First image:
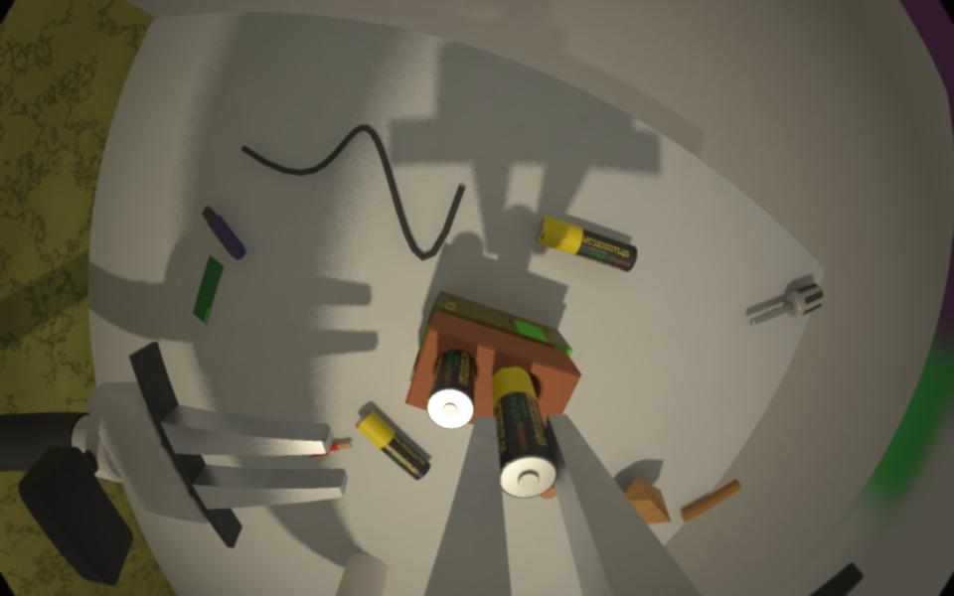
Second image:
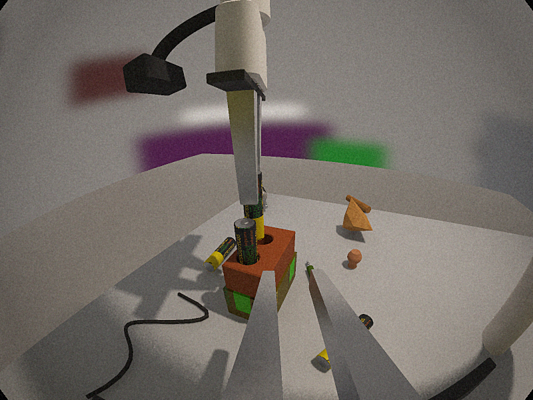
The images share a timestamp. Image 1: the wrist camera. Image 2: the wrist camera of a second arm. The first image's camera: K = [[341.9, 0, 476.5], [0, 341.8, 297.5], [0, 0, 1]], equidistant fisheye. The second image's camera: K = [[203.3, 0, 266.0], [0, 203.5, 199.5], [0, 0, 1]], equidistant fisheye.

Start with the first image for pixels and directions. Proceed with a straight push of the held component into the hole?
No. Shift the held component 3.9 mm right and 8.3 mm to the far side. Then slide it straight in.
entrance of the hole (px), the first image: (521, 390)
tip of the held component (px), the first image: (511, 383)
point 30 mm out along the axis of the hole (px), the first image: (529, 424)
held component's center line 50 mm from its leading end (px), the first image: (523, 449)
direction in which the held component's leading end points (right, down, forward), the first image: [0.01, -0.21, 0.98]
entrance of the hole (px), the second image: (263, 238)
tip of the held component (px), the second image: (255, 236)
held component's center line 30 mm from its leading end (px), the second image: (253, 209)
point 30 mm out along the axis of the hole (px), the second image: (262, 212)
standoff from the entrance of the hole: 6.2 mm
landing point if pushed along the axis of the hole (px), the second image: (255, 241)
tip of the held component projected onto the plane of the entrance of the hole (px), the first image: (509, 377)
